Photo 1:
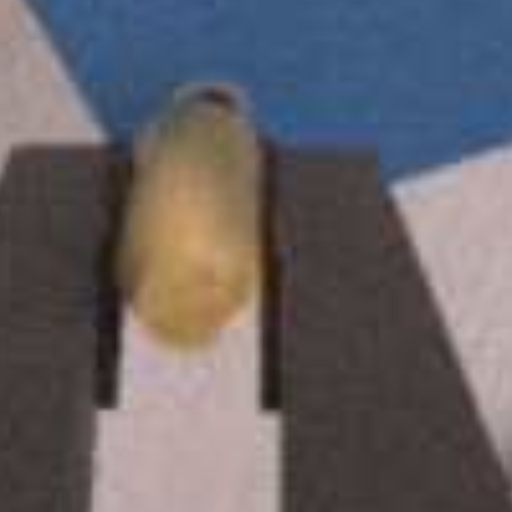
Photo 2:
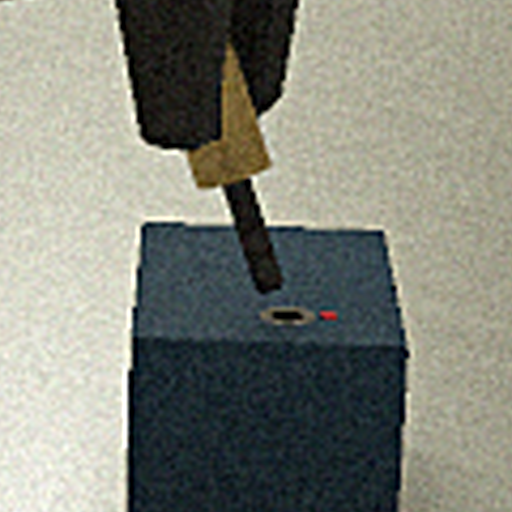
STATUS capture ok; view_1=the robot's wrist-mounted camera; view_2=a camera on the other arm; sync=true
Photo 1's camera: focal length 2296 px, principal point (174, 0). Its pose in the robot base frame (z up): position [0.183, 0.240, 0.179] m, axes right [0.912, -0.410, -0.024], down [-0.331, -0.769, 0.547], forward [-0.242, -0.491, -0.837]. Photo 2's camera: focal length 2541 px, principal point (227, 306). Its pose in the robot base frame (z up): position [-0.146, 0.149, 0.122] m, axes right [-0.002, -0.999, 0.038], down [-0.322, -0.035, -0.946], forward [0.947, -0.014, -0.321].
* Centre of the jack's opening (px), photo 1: (211, 109)
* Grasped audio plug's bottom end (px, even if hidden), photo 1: (200, 113)
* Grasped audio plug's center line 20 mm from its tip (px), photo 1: (195, 180)
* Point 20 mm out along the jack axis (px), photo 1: (208, 264)
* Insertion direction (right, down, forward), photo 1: [0.02, -0.55, 0.84]
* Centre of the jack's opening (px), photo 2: (287, 316)
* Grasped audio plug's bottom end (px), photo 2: (271, 290)
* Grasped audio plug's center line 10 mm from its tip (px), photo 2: (245, 209)
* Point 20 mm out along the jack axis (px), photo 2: (295, 151)
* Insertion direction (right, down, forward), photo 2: [-0.04, 0.95, 0.32]
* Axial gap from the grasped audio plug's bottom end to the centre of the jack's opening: 0.0031 m
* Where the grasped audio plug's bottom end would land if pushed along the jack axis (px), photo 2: (270, 315)
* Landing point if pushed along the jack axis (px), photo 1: (201, 90)
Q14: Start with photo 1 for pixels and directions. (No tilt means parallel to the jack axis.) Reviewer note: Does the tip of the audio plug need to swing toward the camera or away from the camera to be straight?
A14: The tip needs to swing 22° toward the camera.
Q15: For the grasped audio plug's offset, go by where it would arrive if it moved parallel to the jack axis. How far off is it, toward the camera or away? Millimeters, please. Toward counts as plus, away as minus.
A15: +1.9 mm
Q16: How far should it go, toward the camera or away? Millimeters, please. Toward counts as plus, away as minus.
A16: -1.9 mm
